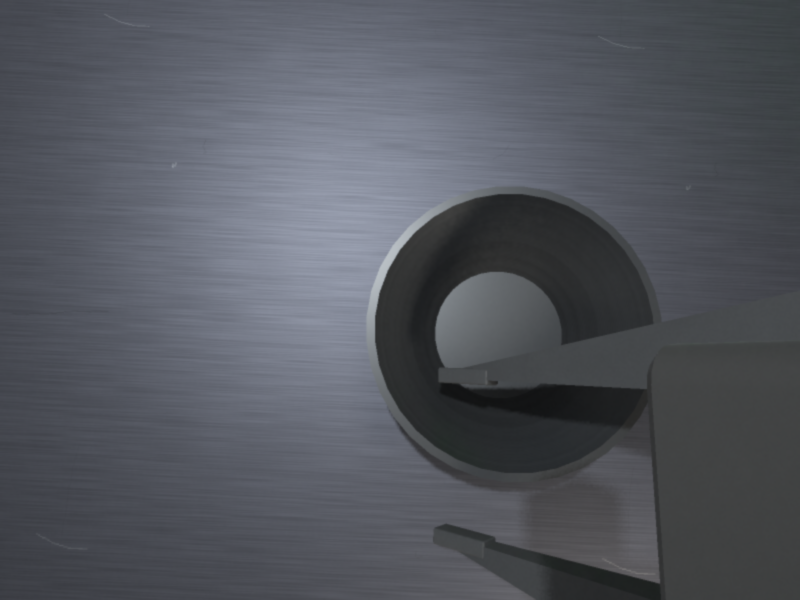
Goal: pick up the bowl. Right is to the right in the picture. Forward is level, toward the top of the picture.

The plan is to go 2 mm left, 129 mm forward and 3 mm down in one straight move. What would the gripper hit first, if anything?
The bowl
